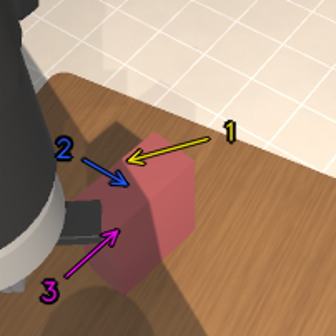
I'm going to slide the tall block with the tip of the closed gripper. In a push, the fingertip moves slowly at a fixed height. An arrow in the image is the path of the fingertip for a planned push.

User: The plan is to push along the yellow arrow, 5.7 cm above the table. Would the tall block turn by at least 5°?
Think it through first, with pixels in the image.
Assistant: The push goes from [208, 138] to [129, 160].
In the image, it goes mostly left.
The center of mass is at [138, 218]. Projected to the push's height, it's at [135, 199].
The push's line passes above the center of mass.
Pushing left, above the center of mass, turns it counterclockwise.
Answer: Yes.
